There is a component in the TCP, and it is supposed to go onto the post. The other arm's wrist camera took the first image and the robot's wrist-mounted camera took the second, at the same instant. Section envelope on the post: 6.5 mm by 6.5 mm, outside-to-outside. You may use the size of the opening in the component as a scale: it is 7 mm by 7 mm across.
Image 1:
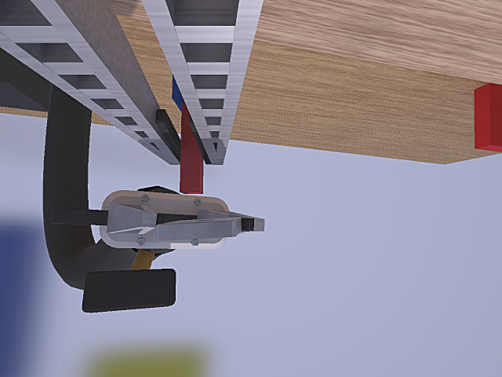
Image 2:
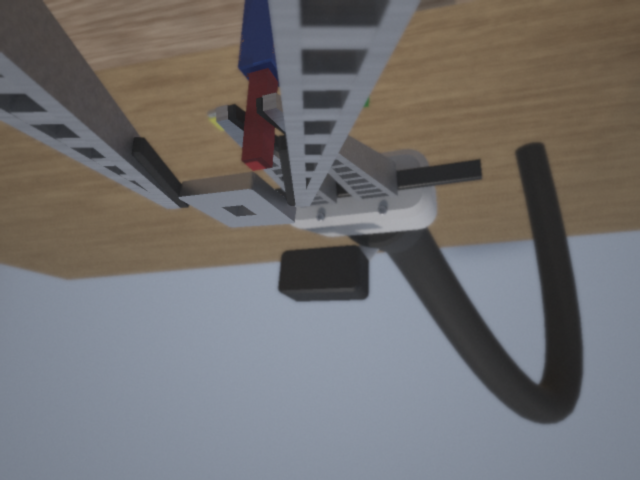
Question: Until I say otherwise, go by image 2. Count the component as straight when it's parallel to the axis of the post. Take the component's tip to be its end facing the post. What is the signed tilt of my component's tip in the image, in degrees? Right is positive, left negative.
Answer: 4.0°

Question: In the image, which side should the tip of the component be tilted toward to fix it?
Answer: Left

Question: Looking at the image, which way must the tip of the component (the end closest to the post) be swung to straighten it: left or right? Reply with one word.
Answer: left

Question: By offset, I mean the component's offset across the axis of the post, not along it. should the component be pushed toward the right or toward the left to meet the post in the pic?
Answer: toward the right

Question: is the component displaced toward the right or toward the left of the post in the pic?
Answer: toward the left

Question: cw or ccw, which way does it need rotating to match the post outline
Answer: cw

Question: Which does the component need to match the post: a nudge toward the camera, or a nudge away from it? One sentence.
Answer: It needs a nudge toward the camera.

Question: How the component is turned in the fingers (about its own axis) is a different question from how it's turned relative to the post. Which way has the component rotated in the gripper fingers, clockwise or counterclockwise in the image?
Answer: Counterclockwise

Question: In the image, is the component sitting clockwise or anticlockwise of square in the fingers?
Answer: anticlockwise
